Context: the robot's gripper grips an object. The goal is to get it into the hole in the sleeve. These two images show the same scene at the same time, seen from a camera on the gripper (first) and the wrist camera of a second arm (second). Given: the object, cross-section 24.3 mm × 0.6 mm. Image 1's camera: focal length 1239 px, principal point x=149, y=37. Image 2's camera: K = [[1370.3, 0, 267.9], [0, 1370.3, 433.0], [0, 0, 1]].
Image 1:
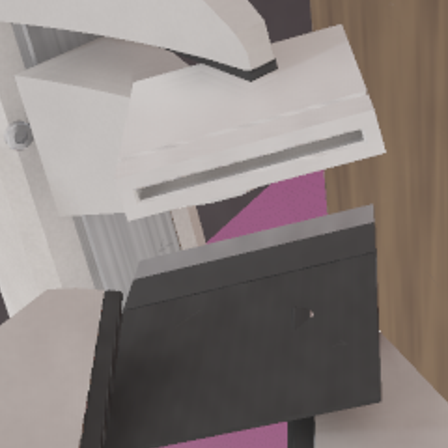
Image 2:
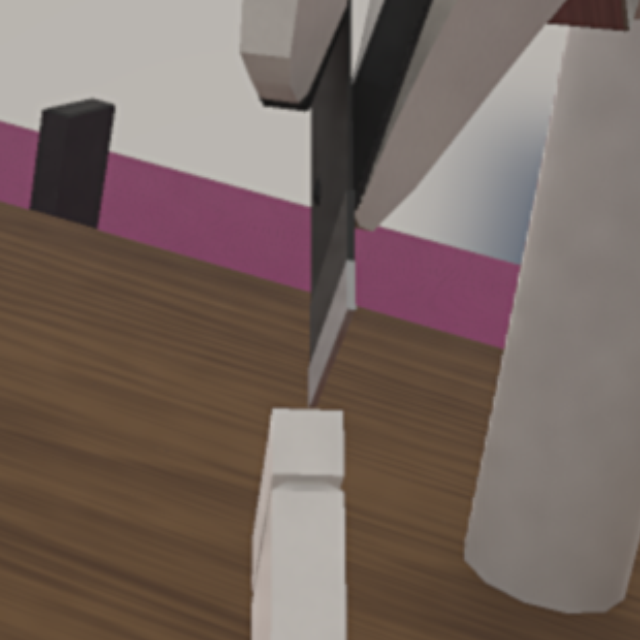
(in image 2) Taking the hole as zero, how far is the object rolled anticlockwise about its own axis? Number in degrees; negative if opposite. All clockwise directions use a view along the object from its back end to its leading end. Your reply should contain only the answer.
2
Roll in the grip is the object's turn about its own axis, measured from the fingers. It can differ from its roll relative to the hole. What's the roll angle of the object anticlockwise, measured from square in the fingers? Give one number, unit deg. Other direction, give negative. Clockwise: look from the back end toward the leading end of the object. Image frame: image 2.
23
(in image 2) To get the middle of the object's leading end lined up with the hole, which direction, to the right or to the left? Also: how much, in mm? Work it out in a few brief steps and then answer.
Leading end at x=330, y=363, hole at x=292, y=482
Gap along the axis ≈ 10.6 mm
Pushed straight in, it lands at x=331, y=480
Its miss has a component of 38.5 px to the right
Scale that way ≈ 12.28 px/mm
Offset = 38.5 / 12.28 = 3.1 mm
Answer: left, 3.1 mm
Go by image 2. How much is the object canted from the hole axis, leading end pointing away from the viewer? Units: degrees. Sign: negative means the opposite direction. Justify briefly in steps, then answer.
Leading end at x=330, y=363
20 mm back along its center line: x=329, y=150
If it were straight, that would be at x=328, y=164
The difference has a component of 14.3 px toward the viewer
At about 6.49 px/mm, that's 14.3 / 6.49 = 2.2 mm
Its back end leans asin(2.2 / 20) = 6° that way, so its leading end points away from the viewer
Answer: 6
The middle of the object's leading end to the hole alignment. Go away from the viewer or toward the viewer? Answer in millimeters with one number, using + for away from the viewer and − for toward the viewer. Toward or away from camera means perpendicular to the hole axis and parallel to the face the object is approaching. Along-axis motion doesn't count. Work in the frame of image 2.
0.3
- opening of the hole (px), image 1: x=248, y=166
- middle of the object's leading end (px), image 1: x=254, y=235
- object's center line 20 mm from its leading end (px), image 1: x=237, y=342
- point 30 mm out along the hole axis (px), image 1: x=258, y=300
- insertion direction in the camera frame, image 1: [0.05, -0.27, 0.96]
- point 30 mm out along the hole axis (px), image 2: x=293, y=172
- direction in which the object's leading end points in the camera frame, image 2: [-0.01, 0.96, -0.29]
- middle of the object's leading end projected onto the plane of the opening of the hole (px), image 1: x=251, y=193
